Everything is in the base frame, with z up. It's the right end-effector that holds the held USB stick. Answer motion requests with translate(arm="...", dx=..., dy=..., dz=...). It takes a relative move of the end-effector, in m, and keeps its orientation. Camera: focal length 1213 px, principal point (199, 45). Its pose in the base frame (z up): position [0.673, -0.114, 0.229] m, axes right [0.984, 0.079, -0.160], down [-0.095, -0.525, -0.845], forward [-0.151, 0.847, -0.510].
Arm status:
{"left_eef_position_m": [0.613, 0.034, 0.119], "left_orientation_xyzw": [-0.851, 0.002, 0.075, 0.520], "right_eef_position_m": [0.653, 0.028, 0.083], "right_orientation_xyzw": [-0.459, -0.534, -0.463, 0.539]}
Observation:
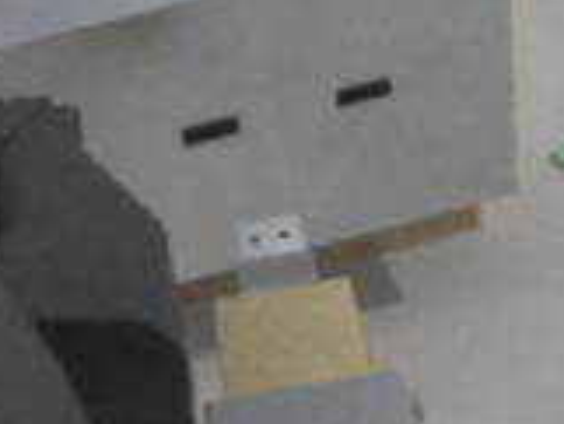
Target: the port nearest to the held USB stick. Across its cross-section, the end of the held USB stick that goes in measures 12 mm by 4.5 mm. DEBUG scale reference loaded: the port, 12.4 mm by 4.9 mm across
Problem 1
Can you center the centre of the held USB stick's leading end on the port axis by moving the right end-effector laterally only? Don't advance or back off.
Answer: translate(arm="right", dx=-0.003, dy=-0.001, dz=0.000)

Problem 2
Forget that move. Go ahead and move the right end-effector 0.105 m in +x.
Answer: translate(arm="right", dx=0.105, dy=0.000, dz=0.000)

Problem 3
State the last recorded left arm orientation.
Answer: [-0.851, 0.002, 0.075, 0.520]
